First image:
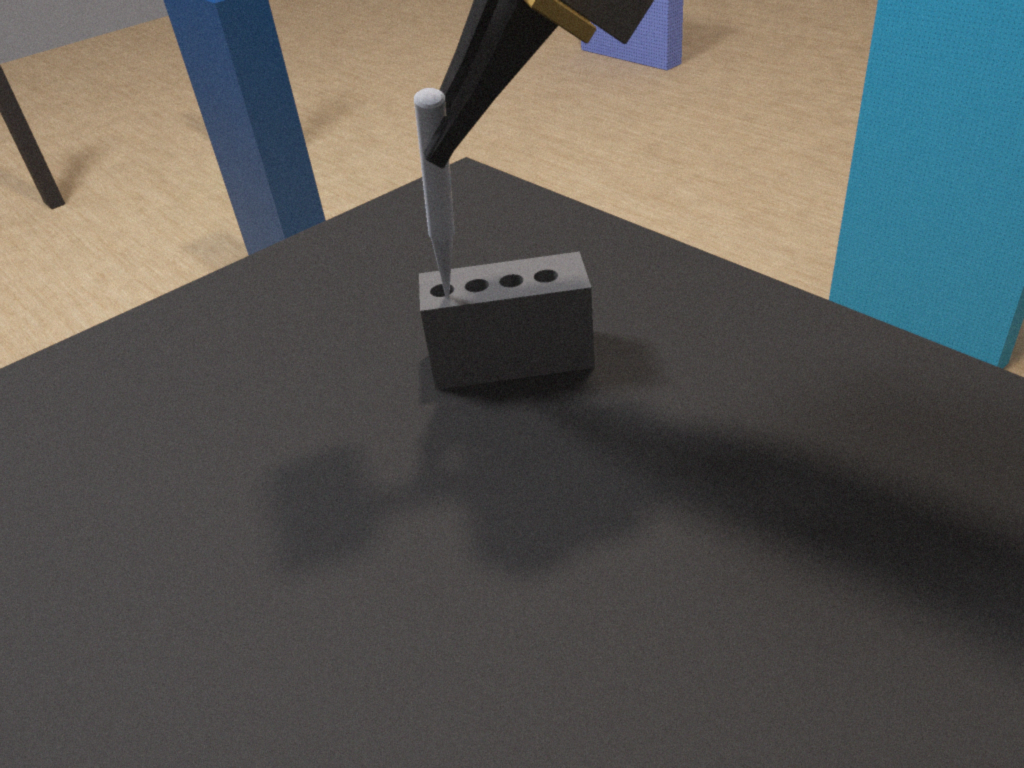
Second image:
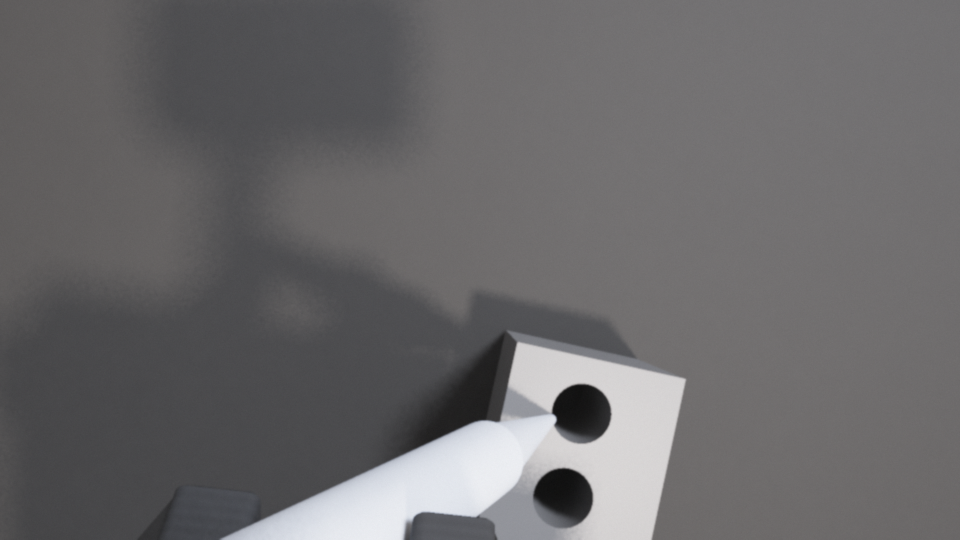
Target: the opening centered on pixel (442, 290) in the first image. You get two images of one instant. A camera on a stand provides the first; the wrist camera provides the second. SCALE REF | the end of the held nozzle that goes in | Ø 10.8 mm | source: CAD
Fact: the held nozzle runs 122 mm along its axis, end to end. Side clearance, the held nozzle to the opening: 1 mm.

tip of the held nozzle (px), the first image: (447, 295)
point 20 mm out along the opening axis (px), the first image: (436, 256)
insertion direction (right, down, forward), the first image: [0.10, 0.78, 0.62]
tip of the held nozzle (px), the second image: (550, 419)
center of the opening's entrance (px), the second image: (581, 413)
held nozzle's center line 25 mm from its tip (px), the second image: (520, 438)
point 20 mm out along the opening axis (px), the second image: (595, 428)
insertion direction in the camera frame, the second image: [-0.02, 0.02, 1.00]
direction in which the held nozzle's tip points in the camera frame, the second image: [0.30, 0.02, 0.95]
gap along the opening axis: 0.5 mm
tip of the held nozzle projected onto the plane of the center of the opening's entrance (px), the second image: (550, 419)
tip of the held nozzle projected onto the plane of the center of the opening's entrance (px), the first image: (447, 296)
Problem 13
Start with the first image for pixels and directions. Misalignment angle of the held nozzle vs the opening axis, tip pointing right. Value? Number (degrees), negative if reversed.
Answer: -3
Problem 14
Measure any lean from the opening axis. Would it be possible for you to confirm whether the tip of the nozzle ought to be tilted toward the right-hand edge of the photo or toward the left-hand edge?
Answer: It ought to be tilted toward the right-hand edge.
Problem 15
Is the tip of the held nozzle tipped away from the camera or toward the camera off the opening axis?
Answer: away
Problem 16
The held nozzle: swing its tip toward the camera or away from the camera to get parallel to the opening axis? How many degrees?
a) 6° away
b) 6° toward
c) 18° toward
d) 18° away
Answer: c
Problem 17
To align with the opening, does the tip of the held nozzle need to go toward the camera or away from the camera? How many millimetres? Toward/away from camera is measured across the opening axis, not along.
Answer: away, 6.3 mm
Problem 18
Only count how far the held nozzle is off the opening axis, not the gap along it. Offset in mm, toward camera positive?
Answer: 6.3 mm
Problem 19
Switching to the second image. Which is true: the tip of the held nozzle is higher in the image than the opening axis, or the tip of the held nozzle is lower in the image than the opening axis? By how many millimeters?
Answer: lower, 1.1 mm
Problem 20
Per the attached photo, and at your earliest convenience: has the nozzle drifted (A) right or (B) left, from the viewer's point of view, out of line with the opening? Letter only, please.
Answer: B
